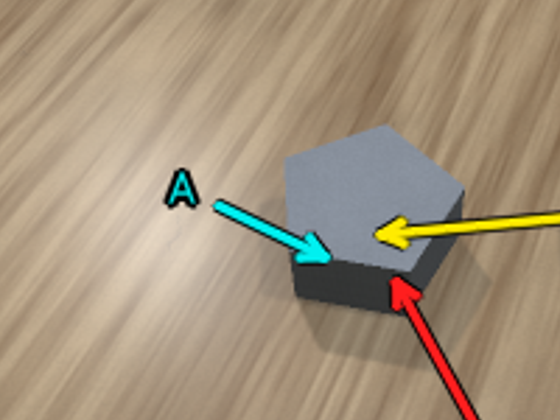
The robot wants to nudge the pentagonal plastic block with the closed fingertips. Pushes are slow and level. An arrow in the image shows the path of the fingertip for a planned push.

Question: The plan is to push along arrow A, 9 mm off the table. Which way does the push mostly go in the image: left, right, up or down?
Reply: right

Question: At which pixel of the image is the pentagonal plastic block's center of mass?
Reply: (367, 220)

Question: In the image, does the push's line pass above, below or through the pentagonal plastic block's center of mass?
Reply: Below it

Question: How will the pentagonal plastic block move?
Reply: It slides, and turns counterclockwise by about 25° (seen from above).
